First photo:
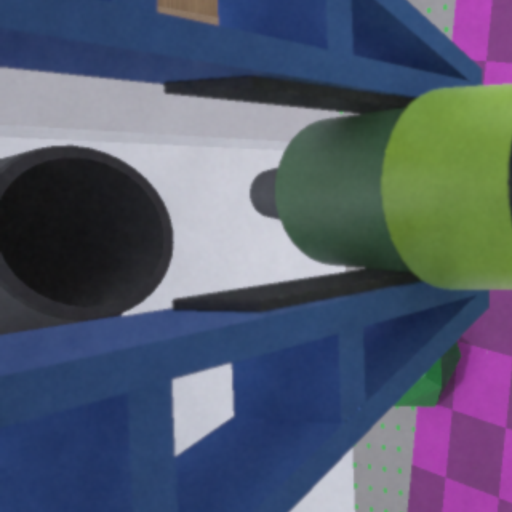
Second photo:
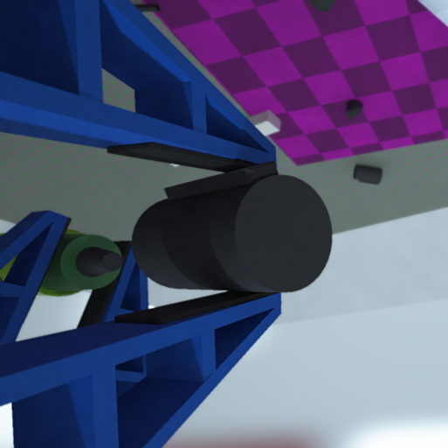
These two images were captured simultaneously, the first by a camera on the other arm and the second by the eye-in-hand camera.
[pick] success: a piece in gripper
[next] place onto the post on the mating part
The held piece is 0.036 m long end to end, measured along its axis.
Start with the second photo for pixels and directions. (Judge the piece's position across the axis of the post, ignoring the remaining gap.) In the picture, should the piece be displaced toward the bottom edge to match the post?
Yes

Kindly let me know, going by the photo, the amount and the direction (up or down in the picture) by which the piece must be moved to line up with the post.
Down, 3.9 mm
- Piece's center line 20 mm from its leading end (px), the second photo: (235, 238)

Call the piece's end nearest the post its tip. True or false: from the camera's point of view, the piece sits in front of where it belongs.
True

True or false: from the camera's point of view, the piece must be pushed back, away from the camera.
True
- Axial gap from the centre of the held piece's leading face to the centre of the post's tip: 29.0 mm
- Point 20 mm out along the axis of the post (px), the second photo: (166, 260)
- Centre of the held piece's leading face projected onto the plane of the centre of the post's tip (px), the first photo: (296, 228)
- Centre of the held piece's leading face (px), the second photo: (183, 243)
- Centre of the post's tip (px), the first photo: (271, 193)

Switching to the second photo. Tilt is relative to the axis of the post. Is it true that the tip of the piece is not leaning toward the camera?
Yes
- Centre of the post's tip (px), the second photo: (112, 261)
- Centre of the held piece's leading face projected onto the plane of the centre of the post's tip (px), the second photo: (102, 246)
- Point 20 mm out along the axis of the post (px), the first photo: (119, 197)
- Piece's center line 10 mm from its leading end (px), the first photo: (19, 248)
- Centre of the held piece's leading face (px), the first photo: (87, 231)
